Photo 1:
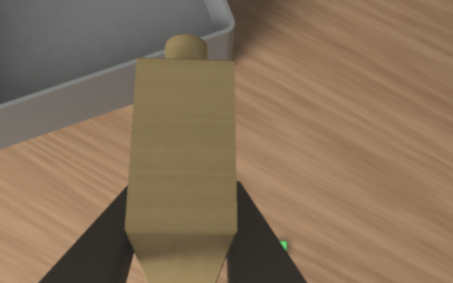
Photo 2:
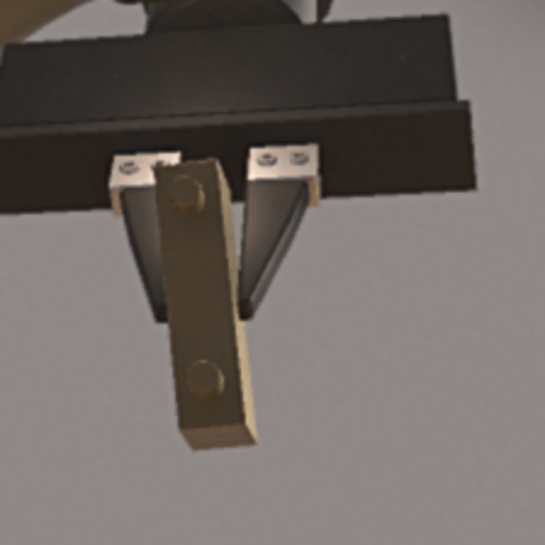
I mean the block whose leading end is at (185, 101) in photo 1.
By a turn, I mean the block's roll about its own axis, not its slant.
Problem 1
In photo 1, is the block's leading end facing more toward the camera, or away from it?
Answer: away
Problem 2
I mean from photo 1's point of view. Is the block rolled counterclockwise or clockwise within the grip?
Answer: clockwise
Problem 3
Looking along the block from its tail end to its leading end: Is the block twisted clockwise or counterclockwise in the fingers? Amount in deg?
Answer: clockwise, 4°
